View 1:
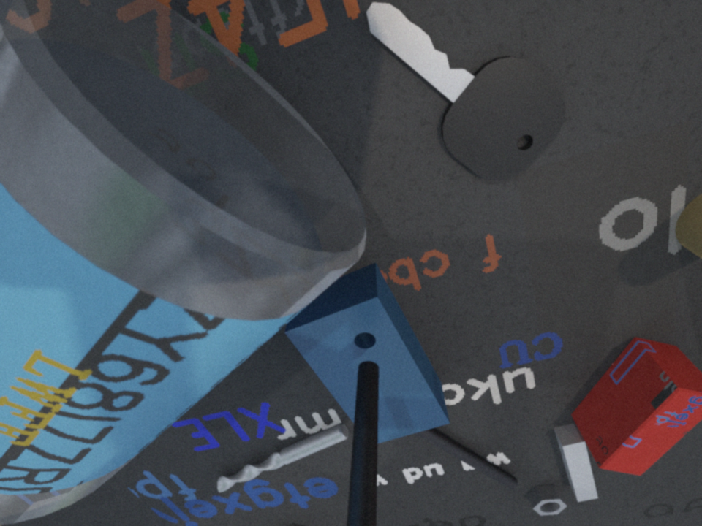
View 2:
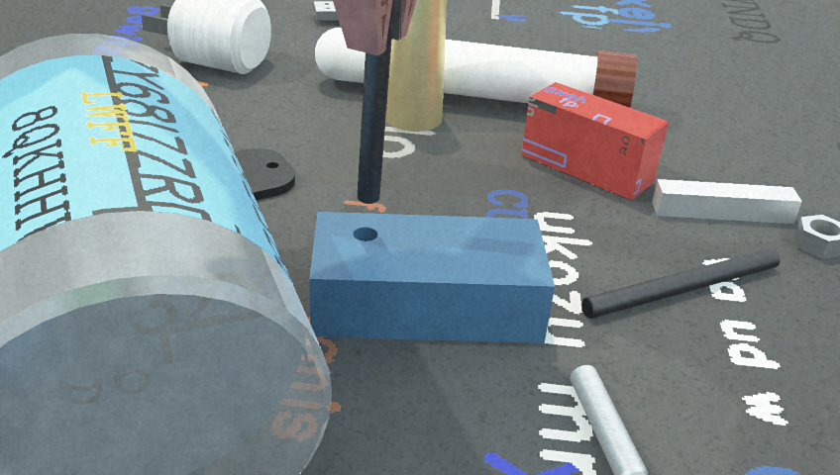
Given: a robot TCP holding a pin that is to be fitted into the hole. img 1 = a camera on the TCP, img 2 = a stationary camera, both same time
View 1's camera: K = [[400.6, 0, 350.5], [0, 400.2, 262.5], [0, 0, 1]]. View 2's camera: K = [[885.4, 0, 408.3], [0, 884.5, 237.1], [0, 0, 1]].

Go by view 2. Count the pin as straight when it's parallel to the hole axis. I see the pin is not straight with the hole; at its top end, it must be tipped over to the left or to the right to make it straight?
It must be tipped to the left.
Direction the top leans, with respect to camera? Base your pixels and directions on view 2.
Toward the camera.
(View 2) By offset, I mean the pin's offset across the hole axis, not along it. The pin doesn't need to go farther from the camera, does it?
No, it doesn't.
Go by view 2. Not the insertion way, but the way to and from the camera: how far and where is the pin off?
1 mm too far from the camera
